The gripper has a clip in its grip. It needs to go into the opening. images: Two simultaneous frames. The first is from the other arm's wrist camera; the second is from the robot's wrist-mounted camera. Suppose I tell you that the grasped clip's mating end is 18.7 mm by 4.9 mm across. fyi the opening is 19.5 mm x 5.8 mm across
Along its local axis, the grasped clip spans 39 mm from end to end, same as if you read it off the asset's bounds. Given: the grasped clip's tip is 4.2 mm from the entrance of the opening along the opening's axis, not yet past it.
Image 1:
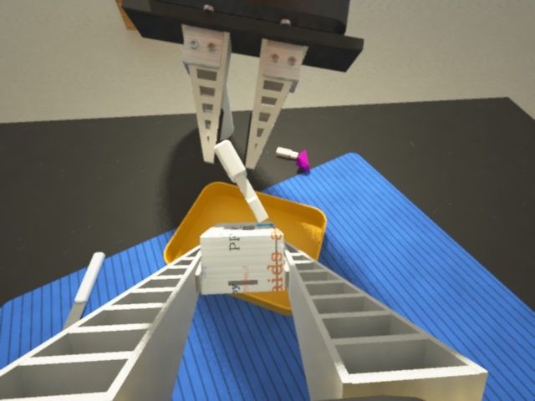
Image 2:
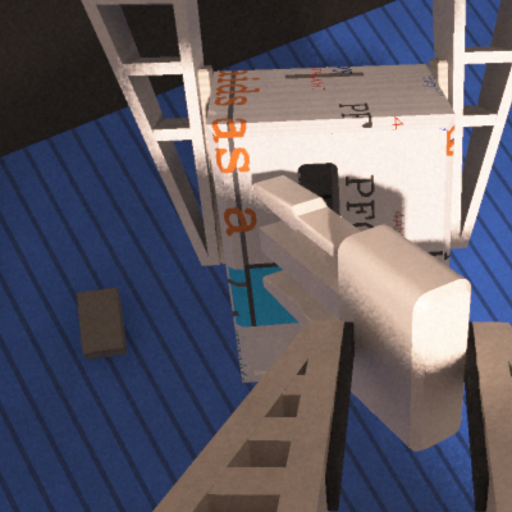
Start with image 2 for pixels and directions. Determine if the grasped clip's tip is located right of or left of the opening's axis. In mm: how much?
left, 6.9 mm
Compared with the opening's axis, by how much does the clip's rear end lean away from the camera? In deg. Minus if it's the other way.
2
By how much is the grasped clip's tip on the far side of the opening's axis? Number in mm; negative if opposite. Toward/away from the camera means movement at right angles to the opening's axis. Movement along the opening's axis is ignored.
-1.3
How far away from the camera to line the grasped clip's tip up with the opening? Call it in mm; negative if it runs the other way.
1.3
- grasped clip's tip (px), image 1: (263, 219)
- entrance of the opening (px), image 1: (248, 227)
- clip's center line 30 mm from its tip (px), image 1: (232, 164)
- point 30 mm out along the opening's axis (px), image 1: (247, 165)
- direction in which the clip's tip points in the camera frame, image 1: [0.49, 0.87, 0.00]
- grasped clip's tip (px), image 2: (274, 233)
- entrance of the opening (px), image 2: (321, 224)
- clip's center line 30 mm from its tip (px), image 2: (397, 335)
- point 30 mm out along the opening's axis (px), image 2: (337, 341)
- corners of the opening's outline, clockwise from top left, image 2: (296, 164), (337, 162), (343, 279), (306, 281)
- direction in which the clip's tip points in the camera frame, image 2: [-0.61, -0.48, 0.64]
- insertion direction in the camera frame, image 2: [-0.16, -0.56, 0.81]
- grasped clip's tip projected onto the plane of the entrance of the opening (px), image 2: (273, 219)
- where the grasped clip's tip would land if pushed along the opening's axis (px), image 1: (263, 227)
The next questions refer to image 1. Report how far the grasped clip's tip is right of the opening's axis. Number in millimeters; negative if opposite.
6.9
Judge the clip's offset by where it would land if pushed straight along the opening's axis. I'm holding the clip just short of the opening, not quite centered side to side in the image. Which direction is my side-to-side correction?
Leftward.
